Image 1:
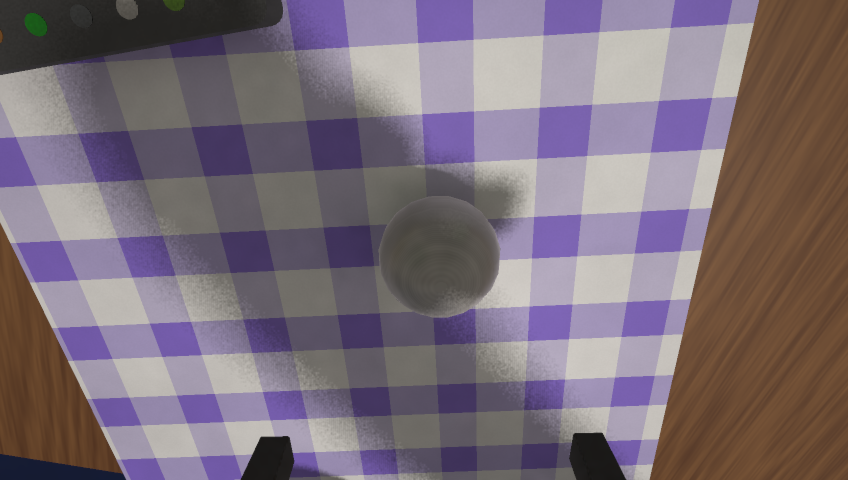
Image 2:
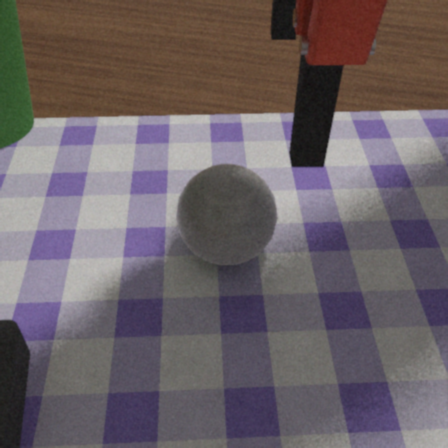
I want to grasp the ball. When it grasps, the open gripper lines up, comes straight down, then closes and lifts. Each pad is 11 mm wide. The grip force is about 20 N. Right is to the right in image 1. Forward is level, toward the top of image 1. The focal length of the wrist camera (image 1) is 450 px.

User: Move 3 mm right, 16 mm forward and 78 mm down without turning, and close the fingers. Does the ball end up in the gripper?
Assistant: Yes.

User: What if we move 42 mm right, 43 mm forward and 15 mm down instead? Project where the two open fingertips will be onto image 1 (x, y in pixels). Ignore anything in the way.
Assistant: [441, 290] and [731, 286]
